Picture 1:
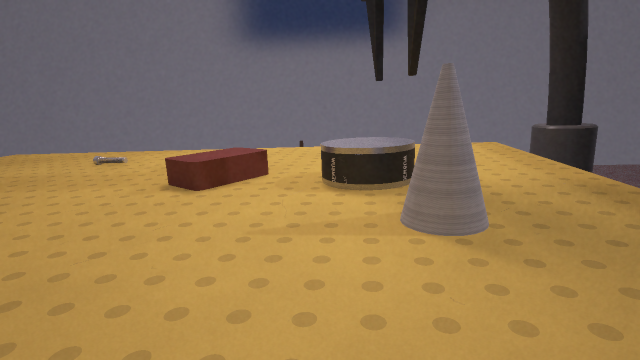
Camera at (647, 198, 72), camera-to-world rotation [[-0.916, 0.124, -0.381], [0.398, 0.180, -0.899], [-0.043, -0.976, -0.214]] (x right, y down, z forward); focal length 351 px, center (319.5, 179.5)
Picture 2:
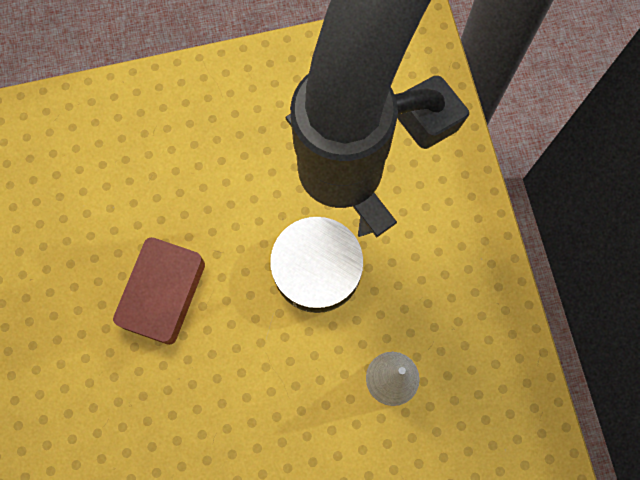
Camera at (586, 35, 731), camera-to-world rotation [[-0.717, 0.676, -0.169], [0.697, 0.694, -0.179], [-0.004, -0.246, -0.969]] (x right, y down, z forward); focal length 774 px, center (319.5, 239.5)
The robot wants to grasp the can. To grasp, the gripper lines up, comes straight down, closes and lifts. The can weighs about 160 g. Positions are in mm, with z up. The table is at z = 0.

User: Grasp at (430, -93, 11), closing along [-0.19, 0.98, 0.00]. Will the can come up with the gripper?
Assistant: No.
